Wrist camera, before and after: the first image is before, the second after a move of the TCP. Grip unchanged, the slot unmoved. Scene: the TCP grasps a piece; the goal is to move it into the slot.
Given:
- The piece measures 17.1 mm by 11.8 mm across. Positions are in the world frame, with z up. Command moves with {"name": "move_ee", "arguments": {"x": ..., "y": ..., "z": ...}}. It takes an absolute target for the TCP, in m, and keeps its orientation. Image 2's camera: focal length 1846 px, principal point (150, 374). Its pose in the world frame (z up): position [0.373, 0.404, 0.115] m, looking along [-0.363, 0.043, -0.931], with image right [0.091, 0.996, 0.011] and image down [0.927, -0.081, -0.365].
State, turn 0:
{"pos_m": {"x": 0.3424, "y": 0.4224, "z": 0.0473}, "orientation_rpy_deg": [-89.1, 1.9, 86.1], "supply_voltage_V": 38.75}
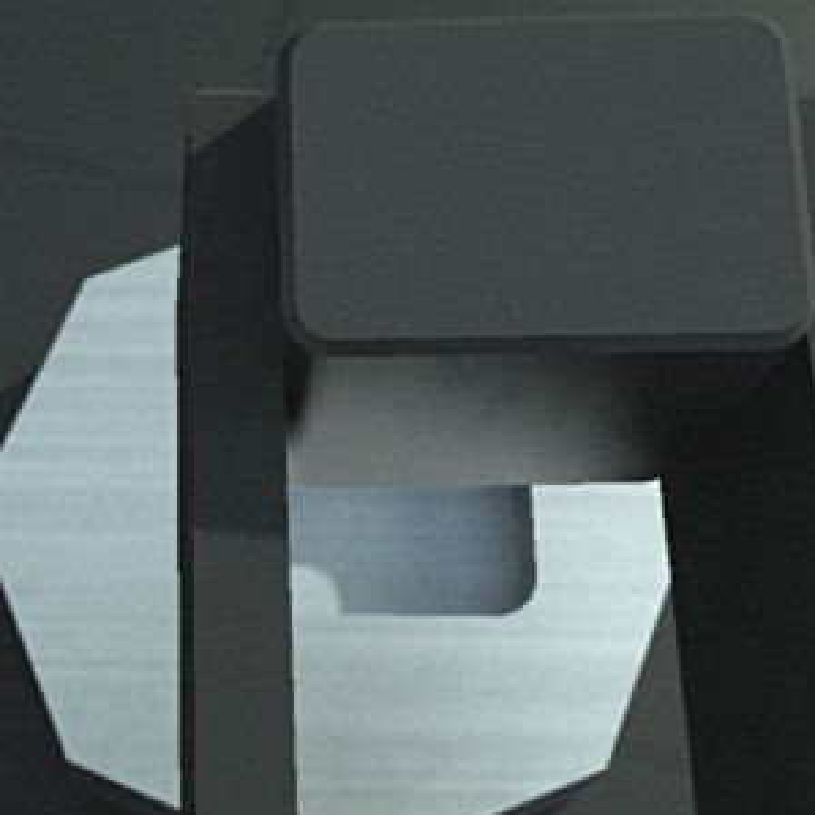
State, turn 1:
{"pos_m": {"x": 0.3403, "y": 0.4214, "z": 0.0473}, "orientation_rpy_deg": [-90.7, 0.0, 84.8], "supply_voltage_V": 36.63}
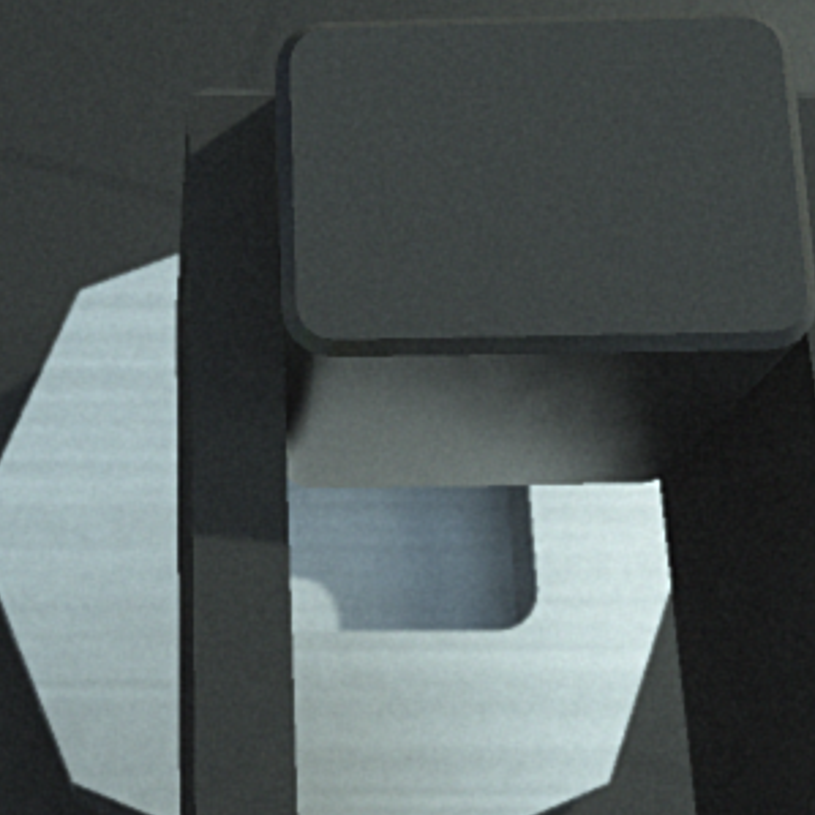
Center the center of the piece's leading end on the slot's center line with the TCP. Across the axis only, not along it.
{"name": "move_ee", "arguments": {"x": 0.3379, "y": 0.4217, "z": 0.0473}}
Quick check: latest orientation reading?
[-90.7, 0.0, 84.8]
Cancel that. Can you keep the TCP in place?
{"name": "move_ee", "arguments": {"x": 0.3403, "y": 0.4214, "z": 0.0473}}
